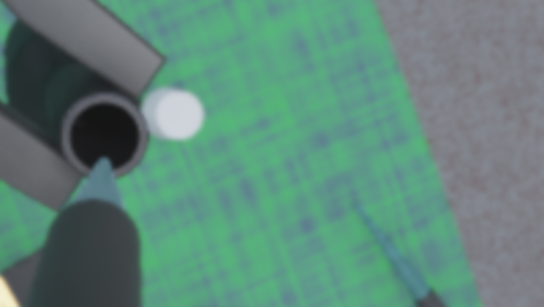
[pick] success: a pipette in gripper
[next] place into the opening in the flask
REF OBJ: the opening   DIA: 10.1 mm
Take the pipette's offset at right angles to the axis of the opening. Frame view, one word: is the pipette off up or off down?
down
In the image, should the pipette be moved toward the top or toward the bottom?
Top
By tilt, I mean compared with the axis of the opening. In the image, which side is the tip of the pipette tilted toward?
Right
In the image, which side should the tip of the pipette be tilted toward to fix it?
Left
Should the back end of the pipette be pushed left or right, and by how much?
Right, 6°
